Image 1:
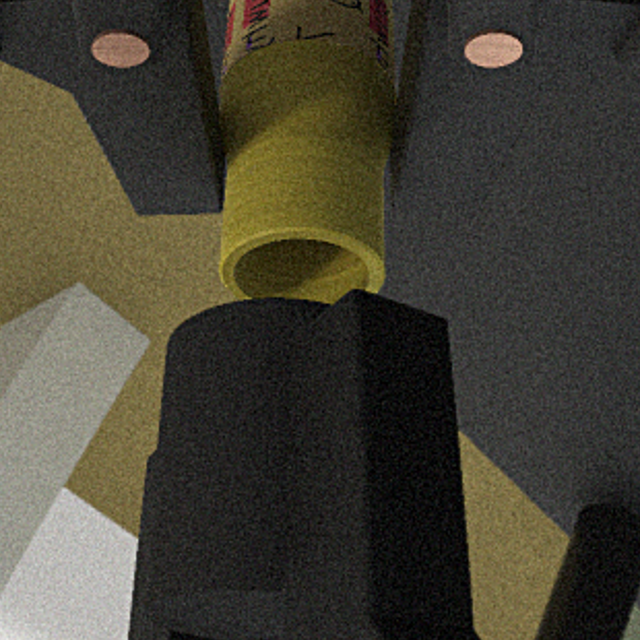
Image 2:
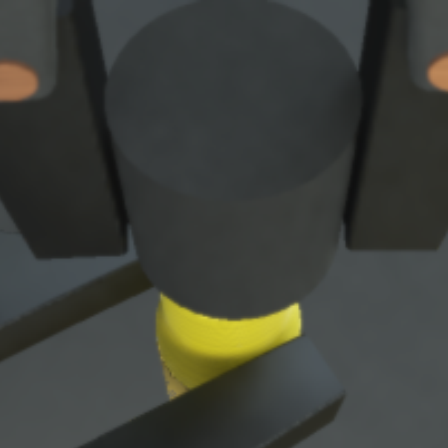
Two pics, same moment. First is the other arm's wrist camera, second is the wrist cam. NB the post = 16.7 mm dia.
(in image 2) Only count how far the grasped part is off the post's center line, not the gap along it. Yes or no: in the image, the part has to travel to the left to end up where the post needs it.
Yes
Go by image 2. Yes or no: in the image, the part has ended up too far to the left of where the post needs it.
No
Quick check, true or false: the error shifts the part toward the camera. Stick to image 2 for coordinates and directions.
True
